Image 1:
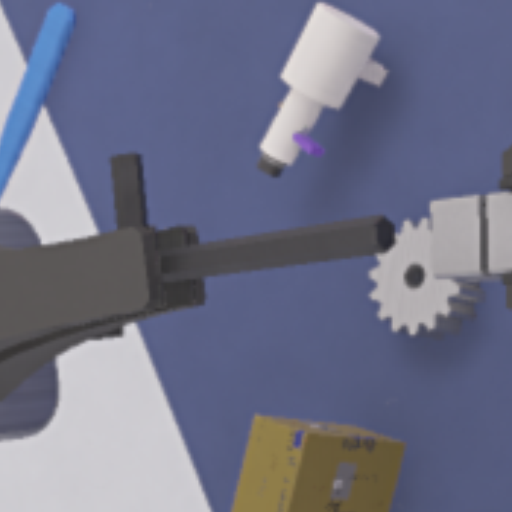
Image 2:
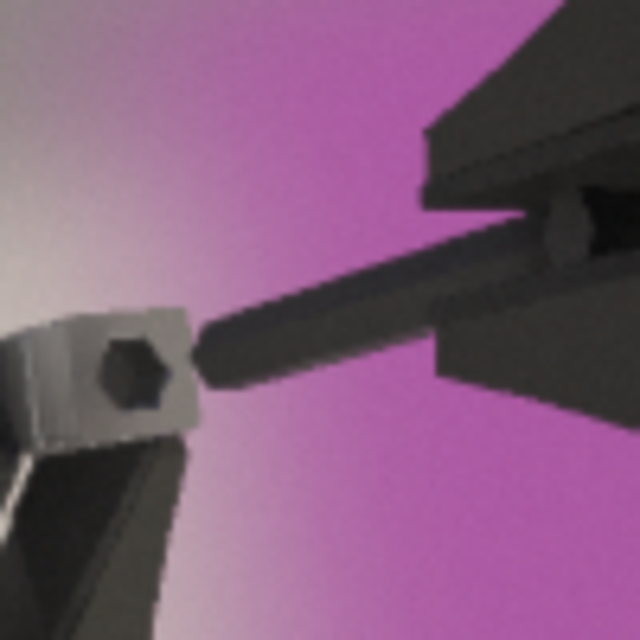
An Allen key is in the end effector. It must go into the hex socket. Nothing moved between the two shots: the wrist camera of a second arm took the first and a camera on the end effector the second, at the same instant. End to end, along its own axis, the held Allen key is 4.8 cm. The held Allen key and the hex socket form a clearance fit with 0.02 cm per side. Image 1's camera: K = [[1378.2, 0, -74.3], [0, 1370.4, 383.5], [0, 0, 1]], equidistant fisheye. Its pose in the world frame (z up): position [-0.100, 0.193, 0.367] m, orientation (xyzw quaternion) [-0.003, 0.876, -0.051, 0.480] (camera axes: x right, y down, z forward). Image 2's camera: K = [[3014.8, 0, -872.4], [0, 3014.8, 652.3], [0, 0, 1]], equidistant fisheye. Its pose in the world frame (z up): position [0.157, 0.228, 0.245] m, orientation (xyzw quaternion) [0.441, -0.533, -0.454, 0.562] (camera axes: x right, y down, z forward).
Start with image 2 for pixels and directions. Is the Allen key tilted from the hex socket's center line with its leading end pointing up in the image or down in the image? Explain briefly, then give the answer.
Leading end at [221, 356]
30 mm back along its center line: [455, 283]
If it were straight, that would be at [471, 301]
The difference has a component of 20.5 px up in the image
At about 20.99 px/mm, that's 20.5 / 20.99 = 1.0 mm
Its rear end leans asin(1.0 / 30) = 2° that way, so its leading end points down in the image
Final answer: Down
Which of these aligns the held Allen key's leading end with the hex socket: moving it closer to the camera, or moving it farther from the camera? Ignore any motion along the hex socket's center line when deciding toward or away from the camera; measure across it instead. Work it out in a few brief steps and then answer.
Image 2: leading end at [221, 356], hex socket at [133, 372]
Image 1: leading end at [385, 233], hex socket at [453, 241]
Let g be the gap along the axis, d the offset away from image 2's camera, and s the offset downward in image 2
s ≈ 0.2 mm
In image 2 it looks 5.2 mm out along the axis: 0.39 g + 0.92 d = 5.2
In image 1 it looks 7.4 mm out along the axis: 0.8 g - 0.14 d + 0.58 s = 7.4
Solving: g = 9.4 mm, d = 1.7 mm
Final answer: Closer
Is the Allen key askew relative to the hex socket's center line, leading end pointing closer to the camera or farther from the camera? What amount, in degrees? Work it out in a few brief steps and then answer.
If it were straight, the Allen key would be seen about 25° from end-on
It's seen about 24° from end-on
Its rear end leans 25 - 24 = 1° closer to the camera, so its leading end points farther from the camera
Final answer: 1° farther
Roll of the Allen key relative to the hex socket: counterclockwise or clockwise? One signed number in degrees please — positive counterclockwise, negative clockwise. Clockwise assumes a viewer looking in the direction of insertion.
-5
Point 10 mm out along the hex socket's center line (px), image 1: [382, 248]
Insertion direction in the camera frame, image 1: [0.51, 0.00, -0.86]
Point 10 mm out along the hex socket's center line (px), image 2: [200, 357]
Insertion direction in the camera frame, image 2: [-0.06, 0.00, 1.00]
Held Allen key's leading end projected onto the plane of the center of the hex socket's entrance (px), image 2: [157, 370]
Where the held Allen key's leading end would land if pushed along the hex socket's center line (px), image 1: [452, 226]
